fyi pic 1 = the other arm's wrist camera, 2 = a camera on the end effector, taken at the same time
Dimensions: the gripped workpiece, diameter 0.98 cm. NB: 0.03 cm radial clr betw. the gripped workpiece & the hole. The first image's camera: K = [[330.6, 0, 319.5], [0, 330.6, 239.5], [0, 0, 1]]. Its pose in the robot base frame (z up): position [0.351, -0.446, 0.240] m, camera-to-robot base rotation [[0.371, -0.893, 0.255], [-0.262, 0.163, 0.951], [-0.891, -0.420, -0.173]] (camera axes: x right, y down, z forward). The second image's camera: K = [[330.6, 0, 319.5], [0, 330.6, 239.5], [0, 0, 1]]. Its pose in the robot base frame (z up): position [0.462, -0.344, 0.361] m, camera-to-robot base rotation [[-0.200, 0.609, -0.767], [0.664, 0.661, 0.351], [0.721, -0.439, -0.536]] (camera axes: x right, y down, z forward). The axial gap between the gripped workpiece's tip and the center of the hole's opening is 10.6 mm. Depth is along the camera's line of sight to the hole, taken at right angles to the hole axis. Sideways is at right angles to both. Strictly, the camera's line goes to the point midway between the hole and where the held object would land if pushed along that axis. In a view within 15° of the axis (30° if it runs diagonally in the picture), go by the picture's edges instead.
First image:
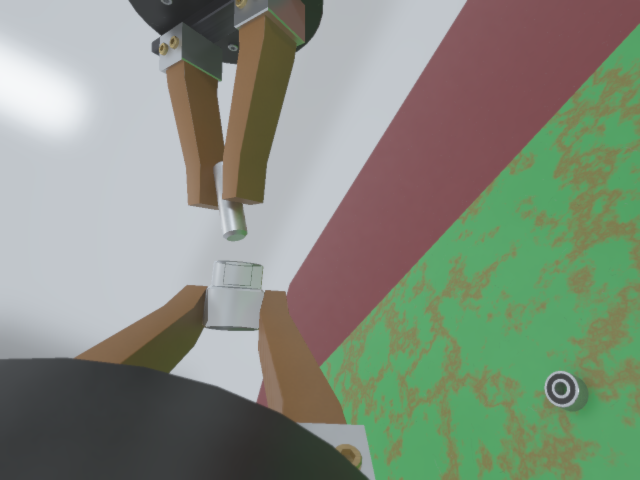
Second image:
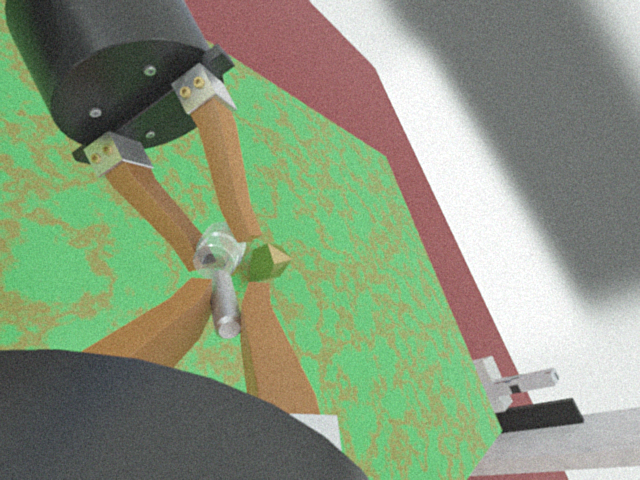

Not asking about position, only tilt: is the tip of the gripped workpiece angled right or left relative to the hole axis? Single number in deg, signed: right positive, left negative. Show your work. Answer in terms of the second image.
Tip at (218, 278)
30 mm back along its center line: (228, 322)
If it were straight, that would be at (198, 326)
The difference has a component of 25.5 px right
At about 2.96 px/mm, that's 25.5 / 2.96 = 8.6 mm
Its back end leans asin(8.6 / 30) = 17° that way, so its tip points left
=> -17
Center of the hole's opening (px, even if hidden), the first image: (239, 263)
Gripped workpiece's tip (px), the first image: (235, 237)
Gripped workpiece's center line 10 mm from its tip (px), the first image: (232, 215)
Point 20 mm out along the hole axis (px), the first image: (244, 213)
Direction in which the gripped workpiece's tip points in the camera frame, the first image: [0.23, 0.92, -0.32]
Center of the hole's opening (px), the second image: (214, 263)
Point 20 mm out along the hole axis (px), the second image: (201, 288)
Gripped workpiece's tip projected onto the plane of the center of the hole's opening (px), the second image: (224, 266)
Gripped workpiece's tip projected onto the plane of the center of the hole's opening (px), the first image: (232, 264)

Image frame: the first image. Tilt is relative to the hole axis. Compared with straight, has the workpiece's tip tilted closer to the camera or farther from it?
Closer to the camera.

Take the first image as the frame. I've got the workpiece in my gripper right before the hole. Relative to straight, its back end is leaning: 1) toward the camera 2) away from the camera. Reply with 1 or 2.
2

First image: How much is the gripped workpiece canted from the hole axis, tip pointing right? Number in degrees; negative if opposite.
14

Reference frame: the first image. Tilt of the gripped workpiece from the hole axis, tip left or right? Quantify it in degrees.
14° right
